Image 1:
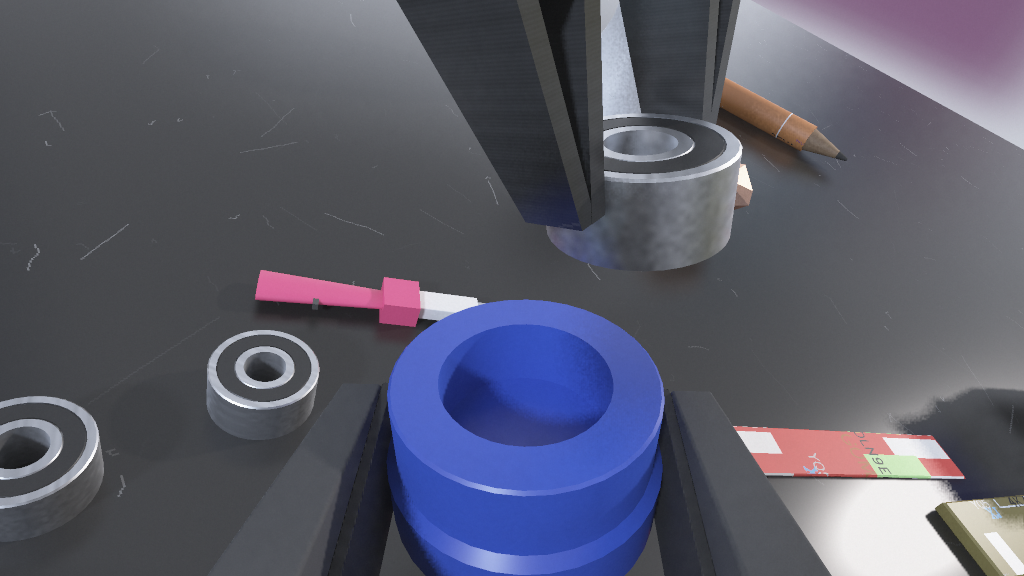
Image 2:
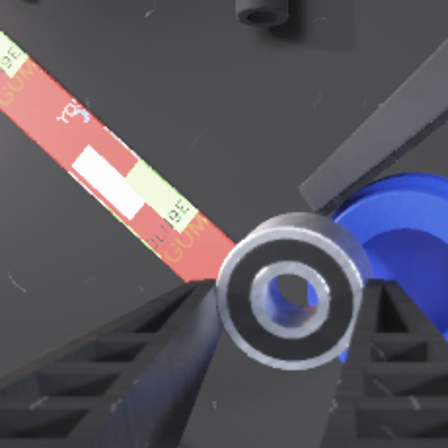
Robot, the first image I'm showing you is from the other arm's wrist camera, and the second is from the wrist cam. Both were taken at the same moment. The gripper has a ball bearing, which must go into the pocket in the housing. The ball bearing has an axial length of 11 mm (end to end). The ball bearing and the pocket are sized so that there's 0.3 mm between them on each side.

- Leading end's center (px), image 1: (636, 225)
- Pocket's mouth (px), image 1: (525, 378)
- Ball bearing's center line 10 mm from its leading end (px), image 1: (640, 148)
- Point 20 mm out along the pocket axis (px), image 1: (527, 248)
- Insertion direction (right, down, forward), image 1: [0.00, 0.82, 0.57]
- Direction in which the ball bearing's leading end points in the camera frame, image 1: [0.06, 0.84, 0.53]
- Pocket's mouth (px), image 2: (406, 291)
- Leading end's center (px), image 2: (303, 281)
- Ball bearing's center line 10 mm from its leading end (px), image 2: (290, 299)
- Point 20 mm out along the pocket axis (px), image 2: (395, 318)
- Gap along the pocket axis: 19 mm
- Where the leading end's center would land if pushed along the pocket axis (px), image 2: (323, 260)
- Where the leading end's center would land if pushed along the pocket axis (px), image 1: (621, 340)
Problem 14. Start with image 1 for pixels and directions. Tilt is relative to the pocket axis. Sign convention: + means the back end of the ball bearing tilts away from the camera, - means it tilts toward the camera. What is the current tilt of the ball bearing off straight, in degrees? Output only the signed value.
+2
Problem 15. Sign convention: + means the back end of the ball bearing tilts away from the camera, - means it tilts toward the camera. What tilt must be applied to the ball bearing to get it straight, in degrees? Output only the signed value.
-2
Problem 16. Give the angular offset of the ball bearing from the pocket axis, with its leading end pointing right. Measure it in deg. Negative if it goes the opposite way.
4
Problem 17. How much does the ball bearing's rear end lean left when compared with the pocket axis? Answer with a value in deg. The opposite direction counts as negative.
4
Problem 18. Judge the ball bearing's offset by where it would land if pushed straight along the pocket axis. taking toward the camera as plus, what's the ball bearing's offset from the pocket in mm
-10 mm
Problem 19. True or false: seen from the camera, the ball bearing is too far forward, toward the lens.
False
